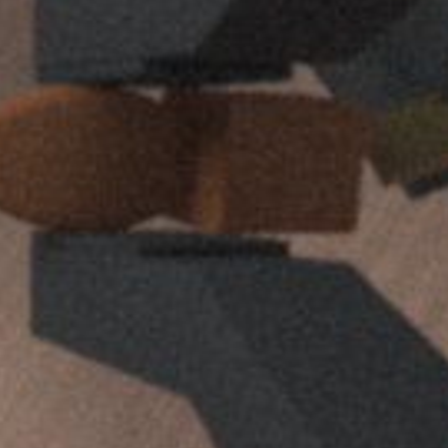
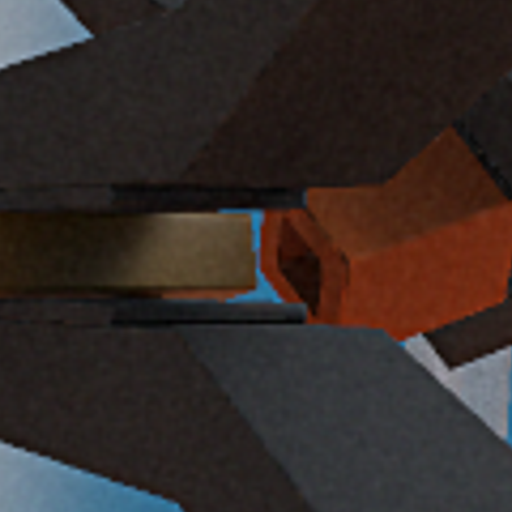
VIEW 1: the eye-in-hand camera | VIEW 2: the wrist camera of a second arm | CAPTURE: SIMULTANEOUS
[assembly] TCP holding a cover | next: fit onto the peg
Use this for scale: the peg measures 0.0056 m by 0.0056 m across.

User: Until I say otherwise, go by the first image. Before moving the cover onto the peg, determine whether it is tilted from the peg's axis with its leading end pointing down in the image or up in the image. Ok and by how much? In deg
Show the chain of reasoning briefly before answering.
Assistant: Leading end at (327, 161)
30 mm back along its center line: (36, 157)
If it were straight, that would be at (32, 265)
The difference has a component of 98.3 px up in the image
At about 11.58 px/mm, that's 98.3 / 11.58 = 8.5 mm
Its back end leans asin(8.5 / 30) = 16° that way, so its leading end points down in the image
Final answer: down, 16°
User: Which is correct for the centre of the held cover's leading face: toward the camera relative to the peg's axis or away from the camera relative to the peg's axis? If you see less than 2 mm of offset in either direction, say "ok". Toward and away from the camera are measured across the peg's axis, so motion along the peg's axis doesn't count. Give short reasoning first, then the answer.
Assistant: The first image: leading end at (327, 161), peg at (379, 152)
The second image: leading end at (299, 266), peg at (234, 258)
Let g be the gap along the axis, d the offset away from the first image's camera, and s the offset downward in the first image
s ≈ -0.8 mm
In the first image it looks 4.8 mm out along the axis: 0.9 g + 0.45 d = 4.8
In the second image it looks 0.6 mm across the axis (down is positive): 0.87 d + 0.49 s = 0.6
Solving: g = 4.8 mm, d = 1.1 mm
Final answer: ok
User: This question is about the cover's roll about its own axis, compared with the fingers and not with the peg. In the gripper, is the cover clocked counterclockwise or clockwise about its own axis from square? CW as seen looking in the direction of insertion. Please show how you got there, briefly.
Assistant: Across its leading end, its midline runs from (321, 224) to (332, 97)
Square in the fingers, that would run from (325, 225) to (328, 97)
So it's rolled about 7° clockwise
Final answer: clockwise
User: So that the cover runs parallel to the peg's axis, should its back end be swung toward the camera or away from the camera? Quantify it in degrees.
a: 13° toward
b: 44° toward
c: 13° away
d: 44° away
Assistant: c
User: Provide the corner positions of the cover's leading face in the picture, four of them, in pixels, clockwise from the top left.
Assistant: (296, 91), (371, 104), (358, 235), (285, 213)
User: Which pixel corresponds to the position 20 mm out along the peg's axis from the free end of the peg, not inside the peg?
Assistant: (188, 220)
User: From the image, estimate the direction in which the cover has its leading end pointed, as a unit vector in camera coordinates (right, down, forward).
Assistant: [0.90, 0.01, 0.44]
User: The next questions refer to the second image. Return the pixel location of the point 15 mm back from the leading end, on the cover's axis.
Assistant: (471, 202)
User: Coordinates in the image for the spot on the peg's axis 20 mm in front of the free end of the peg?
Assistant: (456, 258)
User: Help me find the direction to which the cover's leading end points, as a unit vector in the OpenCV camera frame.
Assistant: [-0.91, 0.32, -0.28]
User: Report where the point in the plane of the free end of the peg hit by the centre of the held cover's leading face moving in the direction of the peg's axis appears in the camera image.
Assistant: (244, 266)
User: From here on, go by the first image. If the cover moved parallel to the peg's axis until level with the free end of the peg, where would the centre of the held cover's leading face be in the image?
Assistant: (370, 145)
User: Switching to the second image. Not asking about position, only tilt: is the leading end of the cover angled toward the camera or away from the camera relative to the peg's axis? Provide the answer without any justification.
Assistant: away
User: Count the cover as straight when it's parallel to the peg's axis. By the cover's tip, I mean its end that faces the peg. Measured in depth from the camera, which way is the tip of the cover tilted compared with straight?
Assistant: Away from the camera
